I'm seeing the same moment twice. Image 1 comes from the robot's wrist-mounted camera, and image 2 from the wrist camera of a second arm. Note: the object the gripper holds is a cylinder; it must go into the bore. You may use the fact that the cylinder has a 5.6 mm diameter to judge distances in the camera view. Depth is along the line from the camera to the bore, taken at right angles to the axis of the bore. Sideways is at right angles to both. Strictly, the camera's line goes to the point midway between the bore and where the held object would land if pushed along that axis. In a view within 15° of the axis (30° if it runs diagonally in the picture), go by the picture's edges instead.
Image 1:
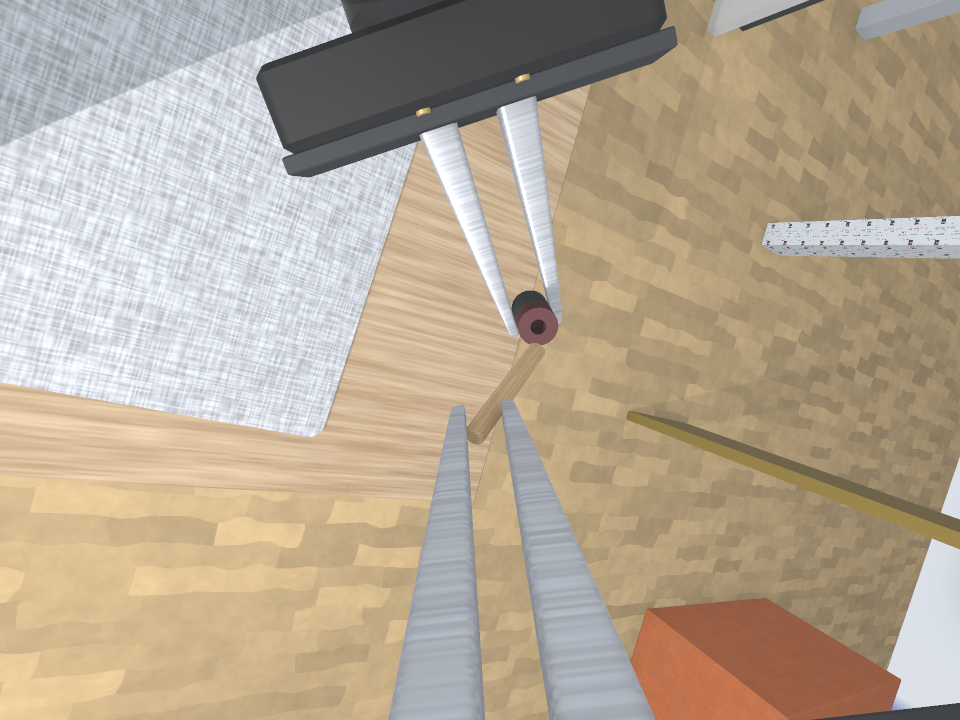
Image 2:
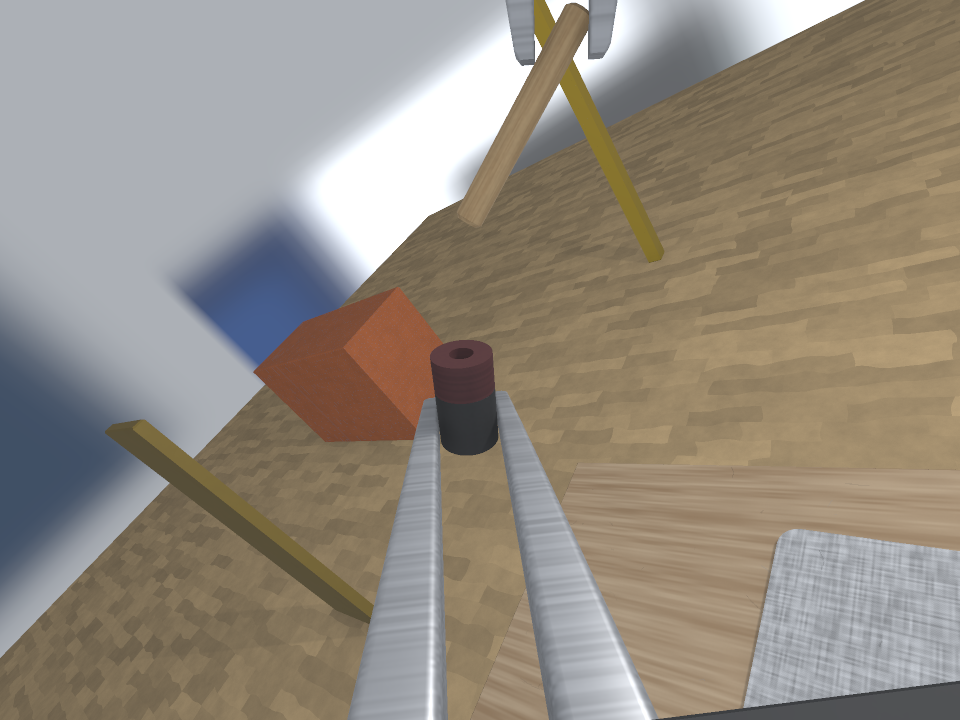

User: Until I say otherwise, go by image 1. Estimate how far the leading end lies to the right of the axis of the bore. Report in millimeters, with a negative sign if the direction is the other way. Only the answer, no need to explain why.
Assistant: -3.1
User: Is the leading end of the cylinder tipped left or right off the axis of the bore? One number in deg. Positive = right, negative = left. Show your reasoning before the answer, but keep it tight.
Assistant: Leading end at [537, 349]
30 mm back along its center line: [492, 410]
If it were straight, that would be at [555, 393]
The difference has a component of 66.1 px left
At about 3.89 px/mm, that's 66.1 / 3.89 = 17.0 mm
Its back end leans asin(17.0 / 30) = 35° that way, so its leading end points right
Answer: 35
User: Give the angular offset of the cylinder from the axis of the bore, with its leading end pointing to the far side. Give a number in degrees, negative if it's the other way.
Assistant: -1
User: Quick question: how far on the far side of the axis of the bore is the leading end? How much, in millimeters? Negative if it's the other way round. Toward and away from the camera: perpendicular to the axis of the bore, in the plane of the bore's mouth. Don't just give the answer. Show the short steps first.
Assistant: Image 1: leading end at [537, 349], bore at [538, 327]
Image 2: leading end at [467, 222], bore at [461, 353]
Let g be the gap along the axis, d the offset away from image 1's camera, and s the offset to the right in image 1
s ≈ -3.1 mm
In image 1 it looks 6.1 mm out along the axis: 0.36 g + 0.93 d + 0.02 s = 6.1
In image 2 it looks 25.3 mm out along the axis: 0.89 g + 0.44 d - 0.06 s = 25.3
Solving: g = 30.8 mm, d = -5.3 mm
Answer: -5.3
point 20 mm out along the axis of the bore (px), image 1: [547, 347]
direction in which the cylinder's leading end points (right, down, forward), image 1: [0.47, -0.56, 0.68]
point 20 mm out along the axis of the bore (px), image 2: [452, 269]
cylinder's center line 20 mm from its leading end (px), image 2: [519, 125]
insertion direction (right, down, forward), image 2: [0.07, 0.88, 0.46]
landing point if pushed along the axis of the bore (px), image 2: [478, 361]
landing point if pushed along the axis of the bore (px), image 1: [525, 317]
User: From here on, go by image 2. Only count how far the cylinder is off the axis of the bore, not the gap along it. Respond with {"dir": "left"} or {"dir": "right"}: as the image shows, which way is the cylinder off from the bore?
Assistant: {"dir": "right"}
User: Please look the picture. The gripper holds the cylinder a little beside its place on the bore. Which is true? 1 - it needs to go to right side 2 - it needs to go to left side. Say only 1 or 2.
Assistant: 2
